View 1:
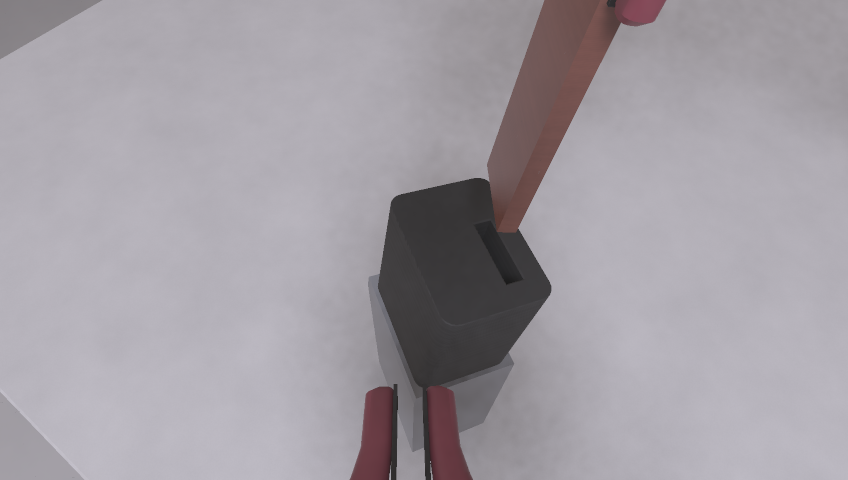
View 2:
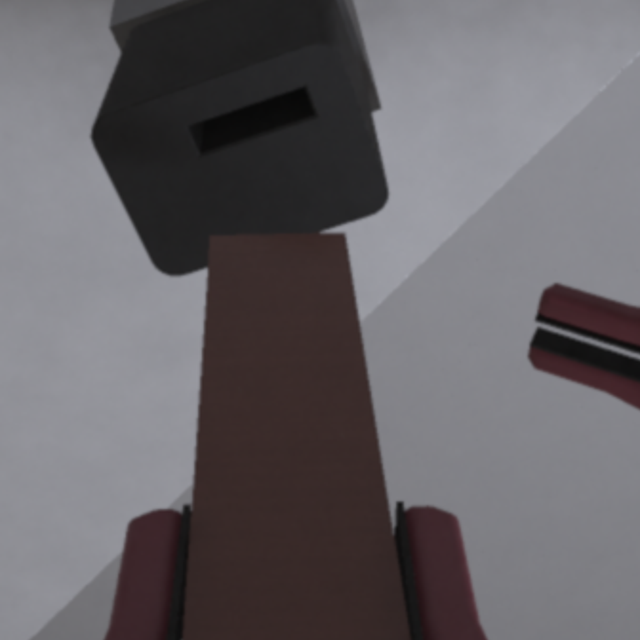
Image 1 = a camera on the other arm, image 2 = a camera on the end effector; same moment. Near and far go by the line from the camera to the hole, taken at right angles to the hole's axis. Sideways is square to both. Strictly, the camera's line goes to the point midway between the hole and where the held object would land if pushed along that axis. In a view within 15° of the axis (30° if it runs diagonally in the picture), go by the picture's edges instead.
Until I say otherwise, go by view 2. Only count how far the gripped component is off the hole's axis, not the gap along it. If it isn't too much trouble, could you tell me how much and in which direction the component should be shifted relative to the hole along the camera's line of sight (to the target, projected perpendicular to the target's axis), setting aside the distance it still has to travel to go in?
10.0 mm toward the camera
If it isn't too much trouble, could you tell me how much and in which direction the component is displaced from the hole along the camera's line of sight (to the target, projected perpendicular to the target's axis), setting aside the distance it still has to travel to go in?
10.0 mm away from the camera
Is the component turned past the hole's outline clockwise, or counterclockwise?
clockwise
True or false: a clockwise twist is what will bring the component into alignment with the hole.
False
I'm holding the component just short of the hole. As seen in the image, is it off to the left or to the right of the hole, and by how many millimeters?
To the right, 5.9 mm
